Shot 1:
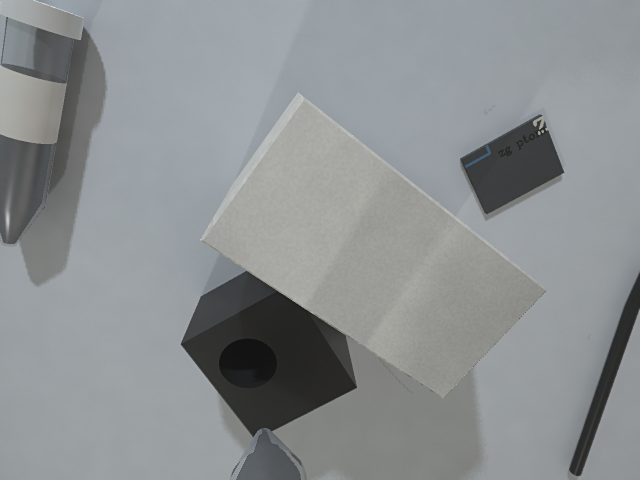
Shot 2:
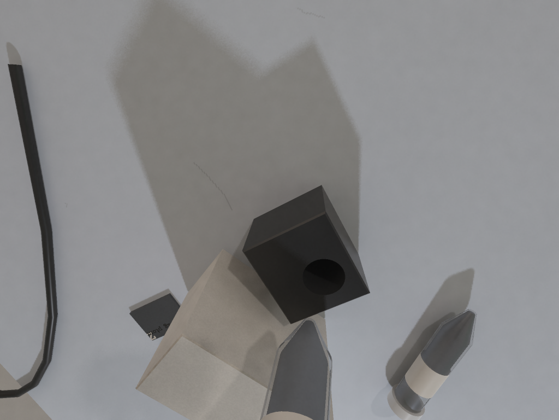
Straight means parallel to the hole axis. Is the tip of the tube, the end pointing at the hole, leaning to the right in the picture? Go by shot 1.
No
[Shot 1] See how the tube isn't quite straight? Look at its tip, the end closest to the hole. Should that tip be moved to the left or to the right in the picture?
Right
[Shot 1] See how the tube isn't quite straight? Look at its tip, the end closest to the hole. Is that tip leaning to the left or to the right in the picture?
Left
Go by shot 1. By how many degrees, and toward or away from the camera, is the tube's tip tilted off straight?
4 degrees, away from the camera.
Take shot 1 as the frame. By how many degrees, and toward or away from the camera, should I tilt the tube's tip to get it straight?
4 degrees, toward the camera.
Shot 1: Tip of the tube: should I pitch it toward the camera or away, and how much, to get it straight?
Toward, 4°
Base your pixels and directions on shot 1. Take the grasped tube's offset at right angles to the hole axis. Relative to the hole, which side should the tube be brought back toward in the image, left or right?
Left
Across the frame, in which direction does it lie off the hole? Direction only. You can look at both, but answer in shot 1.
right
